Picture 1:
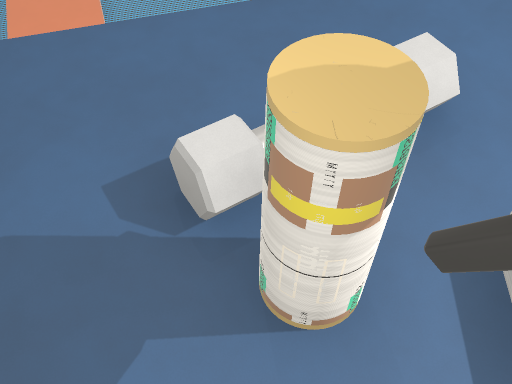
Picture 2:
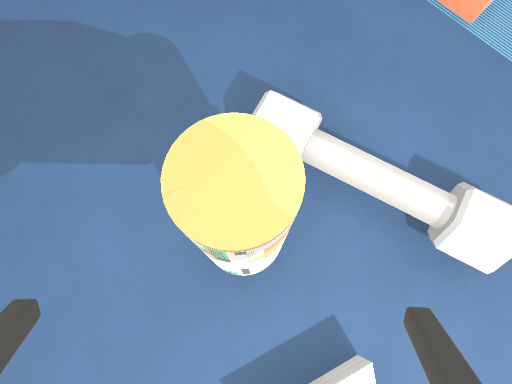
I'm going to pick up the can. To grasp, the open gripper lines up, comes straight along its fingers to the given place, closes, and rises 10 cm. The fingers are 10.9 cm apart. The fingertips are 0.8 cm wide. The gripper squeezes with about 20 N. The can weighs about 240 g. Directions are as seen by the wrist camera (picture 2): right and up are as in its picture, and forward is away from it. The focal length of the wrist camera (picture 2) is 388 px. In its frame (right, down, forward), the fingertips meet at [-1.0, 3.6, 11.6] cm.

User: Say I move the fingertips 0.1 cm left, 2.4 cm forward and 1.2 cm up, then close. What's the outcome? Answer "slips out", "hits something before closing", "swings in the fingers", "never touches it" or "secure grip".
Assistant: slips out

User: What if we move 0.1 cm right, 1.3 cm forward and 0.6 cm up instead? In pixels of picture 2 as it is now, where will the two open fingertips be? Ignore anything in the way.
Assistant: [63, 276] and [392, 283]

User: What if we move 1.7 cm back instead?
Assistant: [1, 327] and [430, 336]
